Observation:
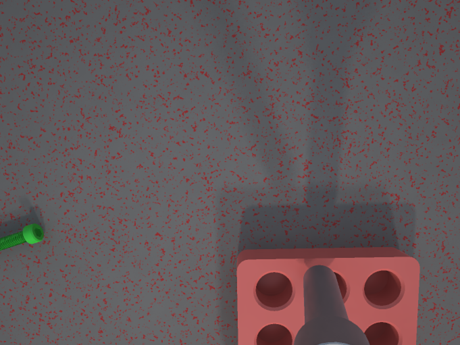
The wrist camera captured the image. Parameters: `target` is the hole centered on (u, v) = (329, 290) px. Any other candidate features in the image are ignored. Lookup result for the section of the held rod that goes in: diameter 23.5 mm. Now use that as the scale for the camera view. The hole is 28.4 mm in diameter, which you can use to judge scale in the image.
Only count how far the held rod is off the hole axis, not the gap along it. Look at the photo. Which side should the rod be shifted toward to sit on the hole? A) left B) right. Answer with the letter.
B
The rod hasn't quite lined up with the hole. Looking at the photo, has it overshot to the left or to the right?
It has overshot to the left.
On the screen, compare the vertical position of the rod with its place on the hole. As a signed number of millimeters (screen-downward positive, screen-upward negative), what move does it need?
+12.0 mm
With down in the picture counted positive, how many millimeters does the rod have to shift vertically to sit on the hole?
12.0 mm
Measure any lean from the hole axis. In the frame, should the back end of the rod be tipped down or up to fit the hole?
up
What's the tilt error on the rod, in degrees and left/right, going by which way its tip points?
10° right
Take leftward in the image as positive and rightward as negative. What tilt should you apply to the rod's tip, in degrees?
10°
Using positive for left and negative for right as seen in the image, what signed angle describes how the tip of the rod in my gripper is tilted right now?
-10°
